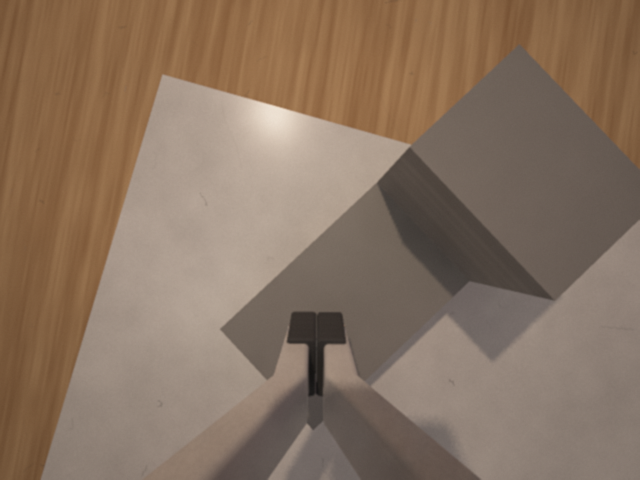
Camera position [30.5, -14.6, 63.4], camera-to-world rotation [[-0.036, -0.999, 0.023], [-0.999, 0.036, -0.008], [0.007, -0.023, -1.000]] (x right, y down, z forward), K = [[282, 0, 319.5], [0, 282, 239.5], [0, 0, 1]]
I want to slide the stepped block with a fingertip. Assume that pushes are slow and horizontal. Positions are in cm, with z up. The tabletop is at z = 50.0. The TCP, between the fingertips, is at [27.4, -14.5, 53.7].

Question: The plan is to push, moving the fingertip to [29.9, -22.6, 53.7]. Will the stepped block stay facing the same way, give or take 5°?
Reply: No

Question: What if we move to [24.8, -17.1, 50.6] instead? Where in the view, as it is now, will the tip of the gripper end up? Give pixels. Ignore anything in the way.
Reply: [377, 370]

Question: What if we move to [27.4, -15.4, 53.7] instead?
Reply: [342, 336]

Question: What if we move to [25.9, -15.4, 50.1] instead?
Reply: [338, 345]

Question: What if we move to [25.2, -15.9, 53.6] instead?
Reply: [361, 400]

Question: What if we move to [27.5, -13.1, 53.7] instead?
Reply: [274, 335]
